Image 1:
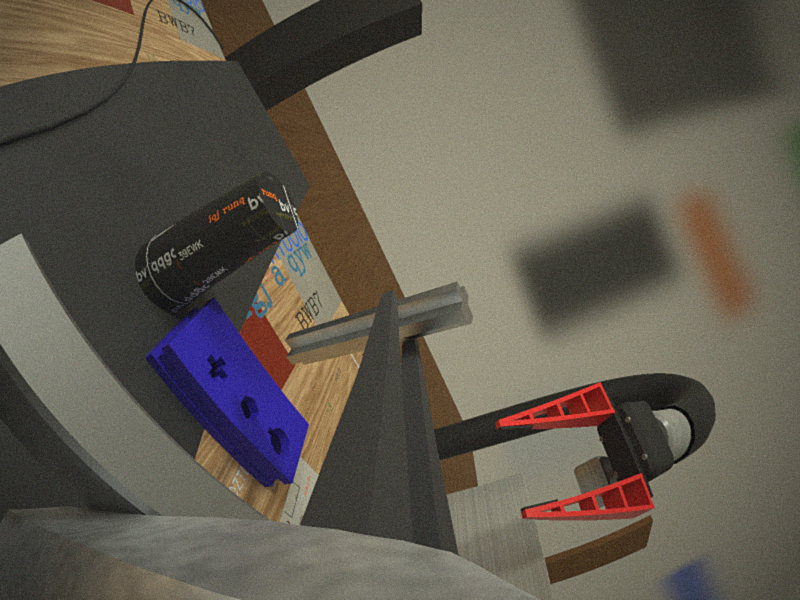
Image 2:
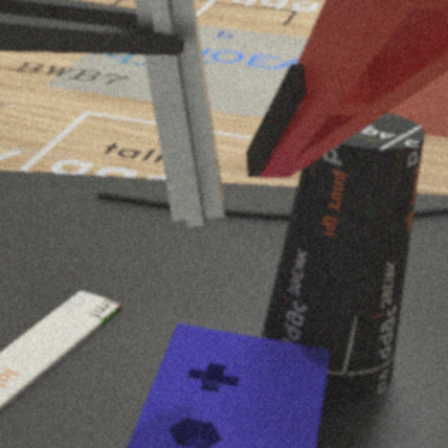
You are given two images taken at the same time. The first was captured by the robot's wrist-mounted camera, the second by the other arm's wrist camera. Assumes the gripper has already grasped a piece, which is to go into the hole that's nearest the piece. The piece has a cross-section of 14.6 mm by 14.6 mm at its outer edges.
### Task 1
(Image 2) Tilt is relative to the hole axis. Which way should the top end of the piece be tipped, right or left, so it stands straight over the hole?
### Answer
It should be tipped right.
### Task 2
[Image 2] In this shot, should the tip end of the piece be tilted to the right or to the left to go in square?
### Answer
It should be tilted to the left.
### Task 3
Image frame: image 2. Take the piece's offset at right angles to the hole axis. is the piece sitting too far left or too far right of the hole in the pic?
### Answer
too far left
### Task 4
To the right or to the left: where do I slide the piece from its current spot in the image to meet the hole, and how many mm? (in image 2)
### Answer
To the right, 9 mm
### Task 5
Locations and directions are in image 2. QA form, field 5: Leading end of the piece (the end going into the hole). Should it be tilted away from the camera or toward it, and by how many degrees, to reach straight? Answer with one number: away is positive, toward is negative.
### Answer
4°
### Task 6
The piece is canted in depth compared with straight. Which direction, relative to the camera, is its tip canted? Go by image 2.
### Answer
Toward the camera
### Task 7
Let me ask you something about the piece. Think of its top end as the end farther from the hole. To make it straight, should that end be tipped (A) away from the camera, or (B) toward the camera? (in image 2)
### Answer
B
